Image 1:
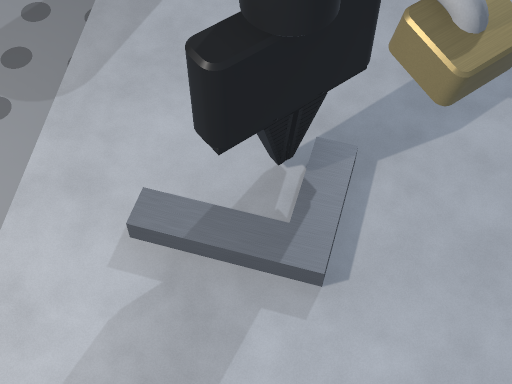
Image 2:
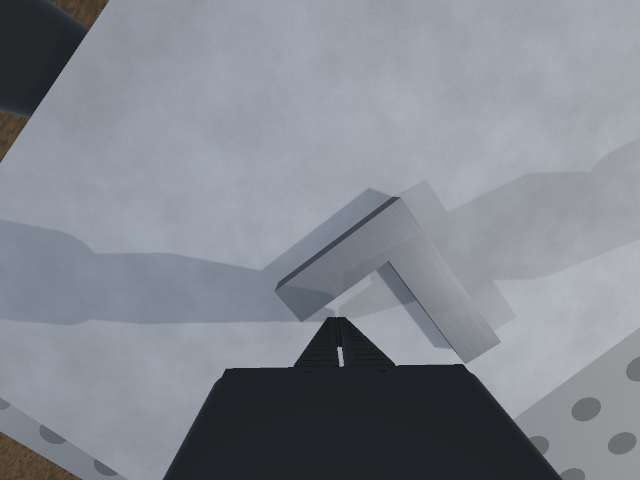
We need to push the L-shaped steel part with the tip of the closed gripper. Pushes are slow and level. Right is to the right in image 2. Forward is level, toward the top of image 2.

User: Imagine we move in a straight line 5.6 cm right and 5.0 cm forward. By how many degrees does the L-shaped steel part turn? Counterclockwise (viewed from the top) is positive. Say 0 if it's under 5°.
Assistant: 0

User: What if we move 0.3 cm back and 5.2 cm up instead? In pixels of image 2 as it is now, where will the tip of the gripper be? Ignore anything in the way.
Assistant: [343, 386]

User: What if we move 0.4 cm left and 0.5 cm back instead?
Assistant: [330, 329]

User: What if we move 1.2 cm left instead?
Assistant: [318, 322]
